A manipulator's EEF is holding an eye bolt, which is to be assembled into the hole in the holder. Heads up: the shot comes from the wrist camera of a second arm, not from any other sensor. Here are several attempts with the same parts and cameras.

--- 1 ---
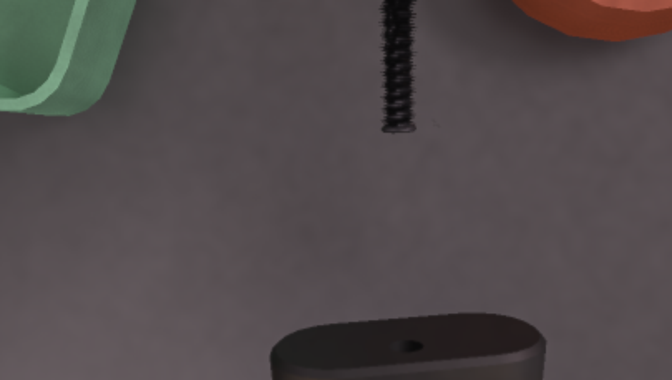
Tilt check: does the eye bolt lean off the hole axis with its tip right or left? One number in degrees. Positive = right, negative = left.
-0.3
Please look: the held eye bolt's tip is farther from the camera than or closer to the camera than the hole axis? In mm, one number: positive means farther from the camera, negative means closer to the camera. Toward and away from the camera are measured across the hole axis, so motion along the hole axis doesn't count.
1.1
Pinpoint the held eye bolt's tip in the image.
(398, 131)

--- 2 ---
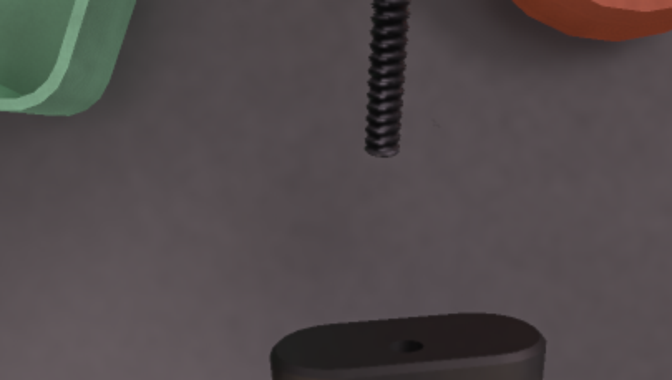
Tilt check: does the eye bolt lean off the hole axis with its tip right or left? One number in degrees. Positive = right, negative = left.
-5.4
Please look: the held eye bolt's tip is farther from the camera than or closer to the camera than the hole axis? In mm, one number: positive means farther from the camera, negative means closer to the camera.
0.4
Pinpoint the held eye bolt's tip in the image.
(381, 151)

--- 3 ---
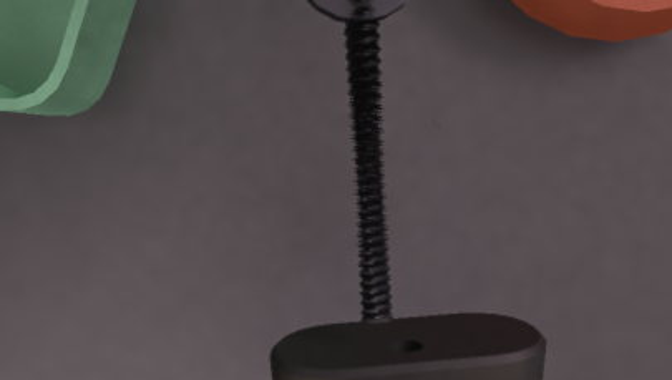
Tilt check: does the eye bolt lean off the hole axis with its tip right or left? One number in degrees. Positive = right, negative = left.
1.5
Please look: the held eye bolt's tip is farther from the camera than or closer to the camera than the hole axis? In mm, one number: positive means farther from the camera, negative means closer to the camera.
-0.8
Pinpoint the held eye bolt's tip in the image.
(377, 320)

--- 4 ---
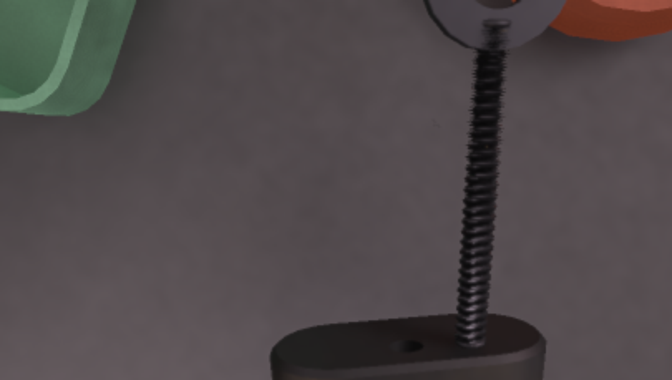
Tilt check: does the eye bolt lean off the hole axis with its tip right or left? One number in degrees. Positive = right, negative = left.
-1.6
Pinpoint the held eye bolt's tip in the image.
(469, 343)

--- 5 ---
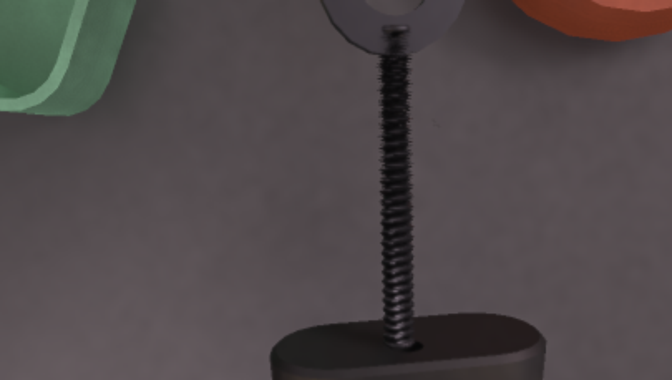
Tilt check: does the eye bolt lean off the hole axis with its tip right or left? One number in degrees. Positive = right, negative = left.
0.2
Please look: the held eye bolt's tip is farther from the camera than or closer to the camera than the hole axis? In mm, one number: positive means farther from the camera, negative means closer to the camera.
0.4
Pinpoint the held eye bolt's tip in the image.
(398, 343)

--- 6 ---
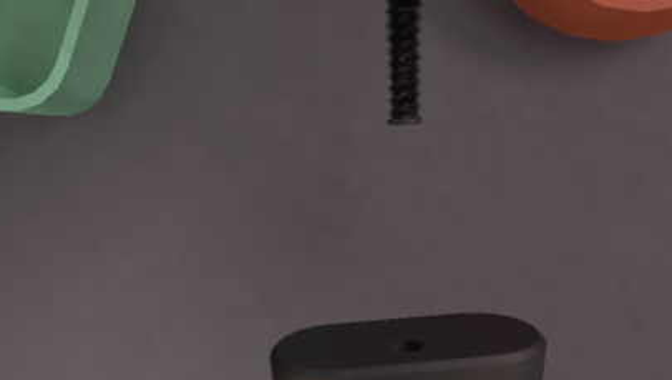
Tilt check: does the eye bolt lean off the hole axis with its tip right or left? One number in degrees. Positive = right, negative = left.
0.0
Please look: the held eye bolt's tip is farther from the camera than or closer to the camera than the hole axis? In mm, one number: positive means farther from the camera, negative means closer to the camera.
0.0
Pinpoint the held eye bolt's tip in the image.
(404, 123)

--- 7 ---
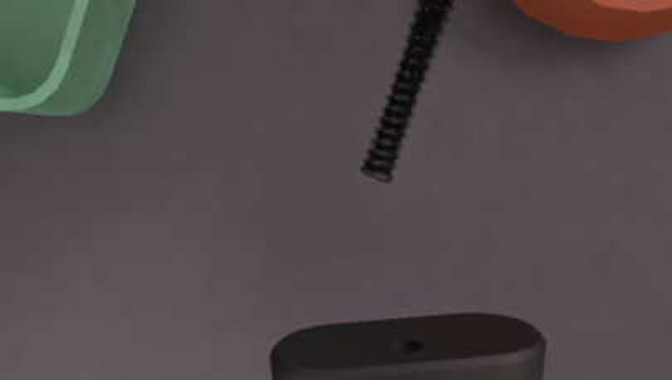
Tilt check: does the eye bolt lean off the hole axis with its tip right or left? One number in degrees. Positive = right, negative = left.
-21.8
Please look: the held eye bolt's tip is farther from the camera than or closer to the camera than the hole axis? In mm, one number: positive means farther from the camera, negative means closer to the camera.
0.9
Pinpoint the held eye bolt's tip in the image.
(375, 176)

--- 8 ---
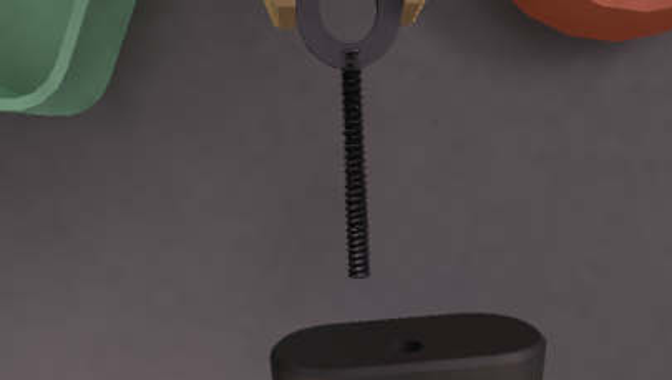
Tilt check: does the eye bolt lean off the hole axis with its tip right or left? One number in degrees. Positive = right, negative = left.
0.0
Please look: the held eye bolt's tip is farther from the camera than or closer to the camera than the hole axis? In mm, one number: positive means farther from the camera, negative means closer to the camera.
33.7
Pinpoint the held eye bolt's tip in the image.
(359, 276)
